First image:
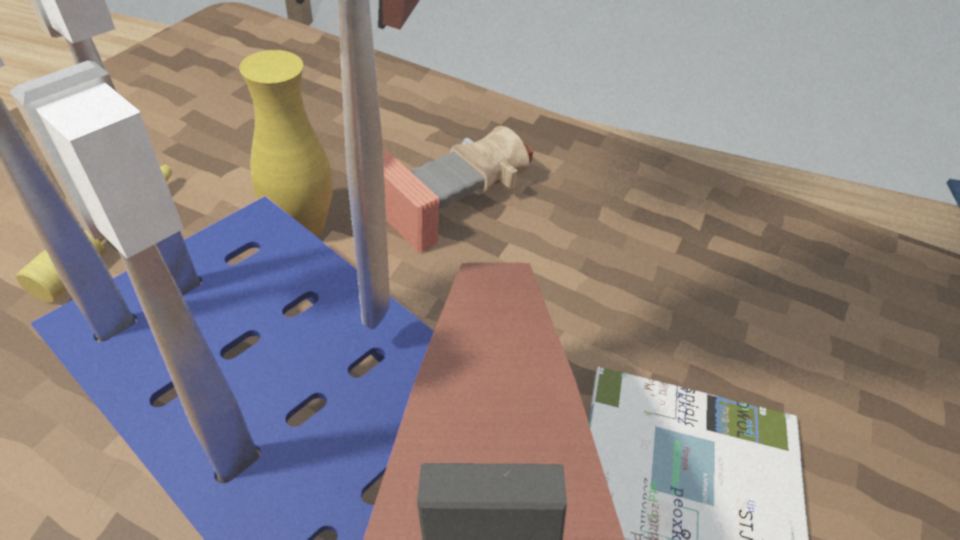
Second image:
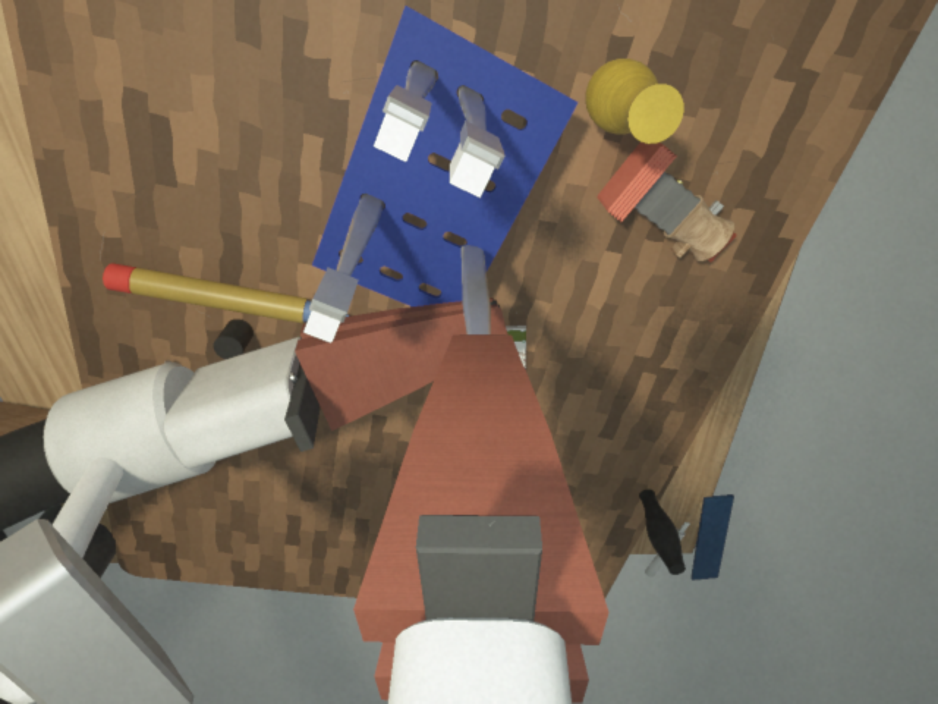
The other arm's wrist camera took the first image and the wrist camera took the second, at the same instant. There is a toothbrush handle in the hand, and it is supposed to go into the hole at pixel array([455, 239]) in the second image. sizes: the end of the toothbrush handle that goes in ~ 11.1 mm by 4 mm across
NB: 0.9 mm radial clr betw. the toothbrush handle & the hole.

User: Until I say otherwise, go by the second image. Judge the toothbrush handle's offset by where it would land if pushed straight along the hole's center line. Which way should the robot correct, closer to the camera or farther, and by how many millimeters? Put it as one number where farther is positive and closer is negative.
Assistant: -0.8 mm
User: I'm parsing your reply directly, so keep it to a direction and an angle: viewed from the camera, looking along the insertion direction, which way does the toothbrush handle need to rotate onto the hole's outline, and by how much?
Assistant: clockwise 14°
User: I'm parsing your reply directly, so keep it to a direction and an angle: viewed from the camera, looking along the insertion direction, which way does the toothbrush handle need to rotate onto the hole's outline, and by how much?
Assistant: clockwise 14°
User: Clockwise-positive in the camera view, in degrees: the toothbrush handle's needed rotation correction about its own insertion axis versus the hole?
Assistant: 14°
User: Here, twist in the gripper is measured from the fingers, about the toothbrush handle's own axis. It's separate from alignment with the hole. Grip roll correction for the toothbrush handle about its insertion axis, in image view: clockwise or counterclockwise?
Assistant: counterclockwise
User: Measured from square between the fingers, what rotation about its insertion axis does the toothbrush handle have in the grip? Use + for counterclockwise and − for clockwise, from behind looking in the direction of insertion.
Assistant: -13°
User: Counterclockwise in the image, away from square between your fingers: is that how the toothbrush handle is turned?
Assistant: No
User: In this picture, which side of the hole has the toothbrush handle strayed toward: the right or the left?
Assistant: It has strayed toward the right.
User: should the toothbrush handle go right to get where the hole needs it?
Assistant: no
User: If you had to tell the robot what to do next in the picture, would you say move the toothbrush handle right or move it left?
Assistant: I'd say move it left.
